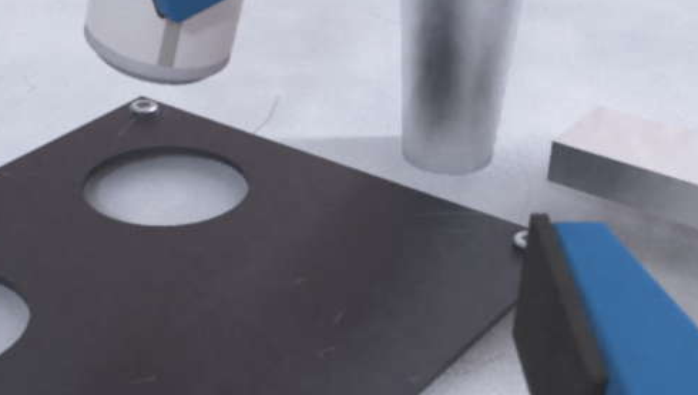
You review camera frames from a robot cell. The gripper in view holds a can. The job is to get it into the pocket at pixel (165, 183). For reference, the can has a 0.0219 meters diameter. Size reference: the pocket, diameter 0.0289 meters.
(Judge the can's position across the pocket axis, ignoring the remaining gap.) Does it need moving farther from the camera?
Yes.

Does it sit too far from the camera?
No.

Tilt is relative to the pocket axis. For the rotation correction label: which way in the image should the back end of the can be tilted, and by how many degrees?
Left, 12°

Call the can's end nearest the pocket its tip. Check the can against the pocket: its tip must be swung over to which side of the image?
Right

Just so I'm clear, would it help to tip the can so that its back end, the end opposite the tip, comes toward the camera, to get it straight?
No

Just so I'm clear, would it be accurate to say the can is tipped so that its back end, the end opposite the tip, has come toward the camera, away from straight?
Yes

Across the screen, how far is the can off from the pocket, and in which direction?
1.0 mm to the left

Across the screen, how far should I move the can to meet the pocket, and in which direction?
1.0 mm to the right

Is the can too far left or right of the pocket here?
left
